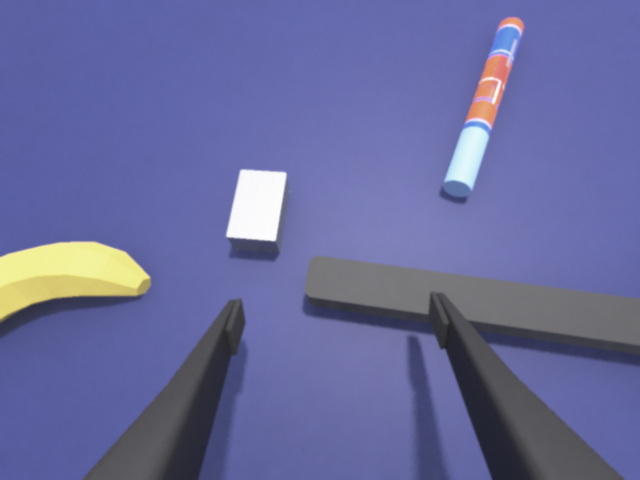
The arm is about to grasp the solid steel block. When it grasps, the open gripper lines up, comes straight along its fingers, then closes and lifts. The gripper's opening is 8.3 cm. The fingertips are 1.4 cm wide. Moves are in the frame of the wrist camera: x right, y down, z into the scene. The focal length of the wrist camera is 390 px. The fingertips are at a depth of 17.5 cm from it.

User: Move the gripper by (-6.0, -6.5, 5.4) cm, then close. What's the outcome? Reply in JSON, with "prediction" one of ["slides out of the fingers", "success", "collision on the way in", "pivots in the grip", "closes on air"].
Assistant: {"prediction": "success"}

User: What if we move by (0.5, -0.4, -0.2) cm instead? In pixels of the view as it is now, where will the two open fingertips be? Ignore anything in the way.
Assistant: (254, 302) and (441, 296)

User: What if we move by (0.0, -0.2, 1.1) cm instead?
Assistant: (248, 301) and (422, 296)
